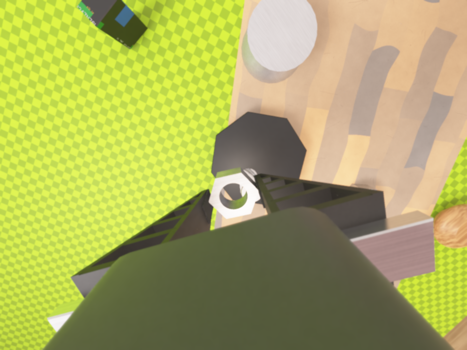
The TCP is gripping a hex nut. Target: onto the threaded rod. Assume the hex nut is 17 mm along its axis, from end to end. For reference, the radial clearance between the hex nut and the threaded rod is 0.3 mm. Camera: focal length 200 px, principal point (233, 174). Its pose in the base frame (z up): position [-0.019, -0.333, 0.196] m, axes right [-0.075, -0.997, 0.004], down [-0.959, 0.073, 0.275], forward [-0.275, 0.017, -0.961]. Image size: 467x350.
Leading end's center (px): (233, 188)
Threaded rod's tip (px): (252, 192)
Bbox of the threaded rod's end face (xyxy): [241, 182, 262, 201]
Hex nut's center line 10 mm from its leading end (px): (233, 193)
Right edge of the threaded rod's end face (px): (262, 190)
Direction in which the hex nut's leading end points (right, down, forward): [0.00, -0.28, 0.96]
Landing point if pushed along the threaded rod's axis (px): (233, 184)
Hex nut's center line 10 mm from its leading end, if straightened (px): (233, 193)
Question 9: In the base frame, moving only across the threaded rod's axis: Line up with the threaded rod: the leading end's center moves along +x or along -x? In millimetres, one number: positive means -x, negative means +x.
8.4
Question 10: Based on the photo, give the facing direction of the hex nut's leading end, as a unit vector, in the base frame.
[0.00, 0.00, -1.00]
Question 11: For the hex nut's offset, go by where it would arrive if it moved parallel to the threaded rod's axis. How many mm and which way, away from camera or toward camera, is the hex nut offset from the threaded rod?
9.5 mm toward the camera.
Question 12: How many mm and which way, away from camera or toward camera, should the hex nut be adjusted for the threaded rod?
9.5 mm away from the camera.
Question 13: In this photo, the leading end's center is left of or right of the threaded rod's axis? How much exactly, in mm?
14.8 mm left
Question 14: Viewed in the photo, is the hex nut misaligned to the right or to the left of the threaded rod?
Left
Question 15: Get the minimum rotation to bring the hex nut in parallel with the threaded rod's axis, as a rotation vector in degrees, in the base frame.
[0, 0, 0]
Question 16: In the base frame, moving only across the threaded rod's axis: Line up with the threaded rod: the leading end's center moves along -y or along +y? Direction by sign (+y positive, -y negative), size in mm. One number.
-15.5
